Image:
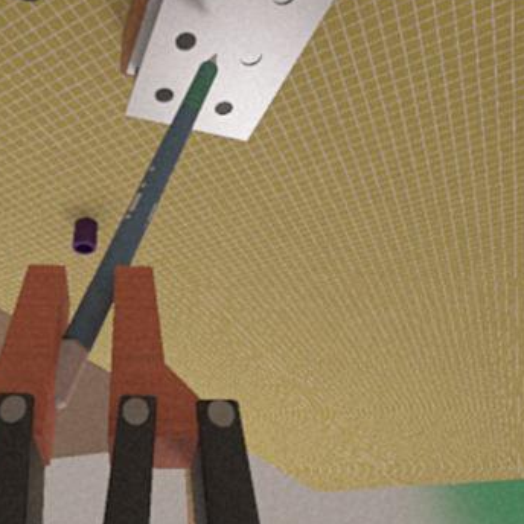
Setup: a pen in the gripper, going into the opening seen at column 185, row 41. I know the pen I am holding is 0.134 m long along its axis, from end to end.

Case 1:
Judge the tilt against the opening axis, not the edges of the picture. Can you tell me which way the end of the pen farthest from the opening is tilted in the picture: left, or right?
Left
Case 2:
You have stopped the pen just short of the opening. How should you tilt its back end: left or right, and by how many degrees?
Right, 20°
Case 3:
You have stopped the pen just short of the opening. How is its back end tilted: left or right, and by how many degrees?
Left, 20°
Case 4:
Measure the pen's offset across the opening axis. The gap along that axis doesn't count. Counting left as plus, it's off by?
-10.8 mm
